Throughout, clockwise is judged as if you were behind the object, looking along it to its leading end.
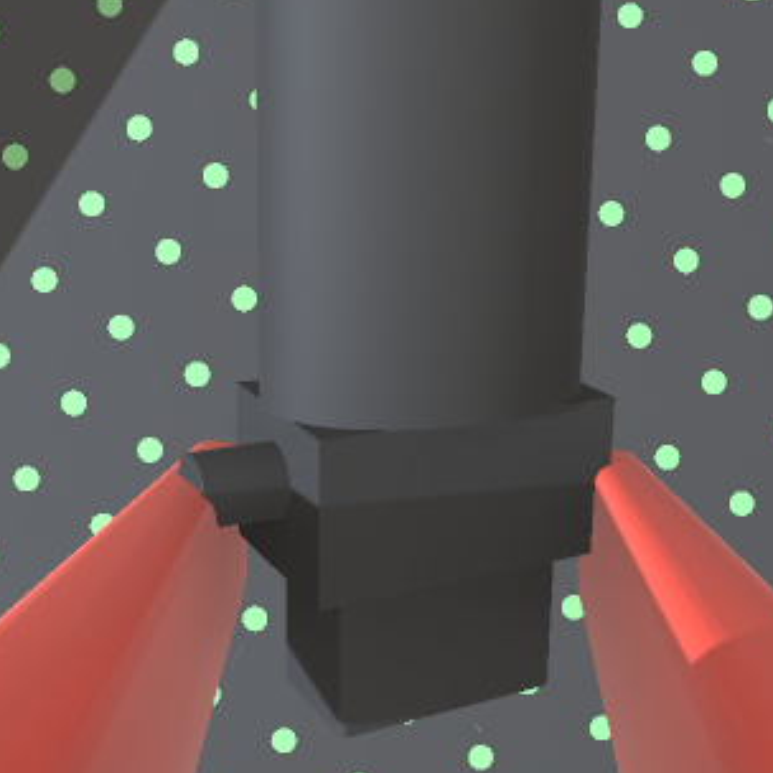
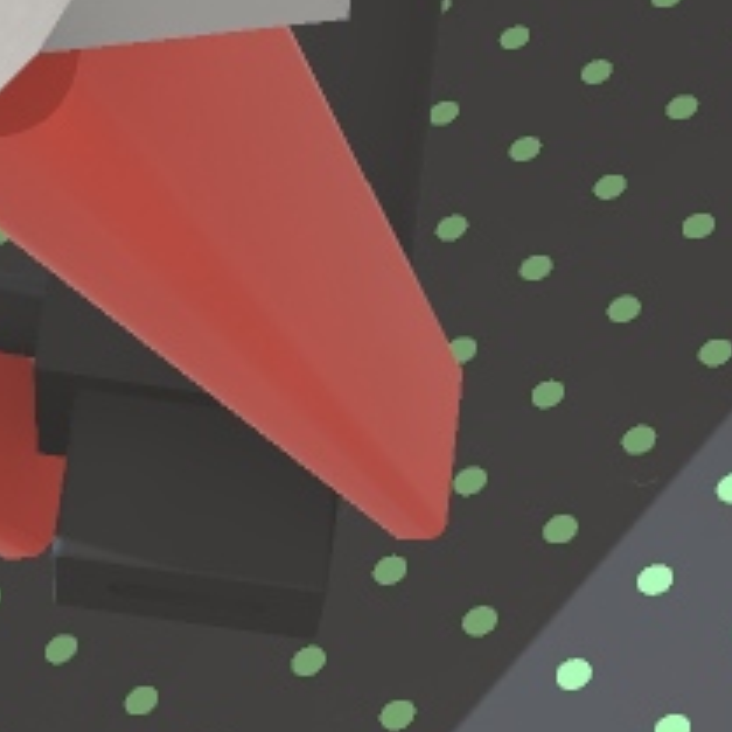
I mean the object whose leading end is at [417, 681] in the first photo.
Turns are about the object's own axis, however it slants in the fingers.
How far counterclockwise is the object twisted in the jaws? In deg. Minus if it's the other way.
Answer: 29

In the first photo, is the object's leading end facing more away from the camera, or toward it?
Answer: Away

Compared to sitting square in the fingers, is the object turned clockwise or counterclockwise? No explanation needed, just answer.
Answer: Counterclockwise
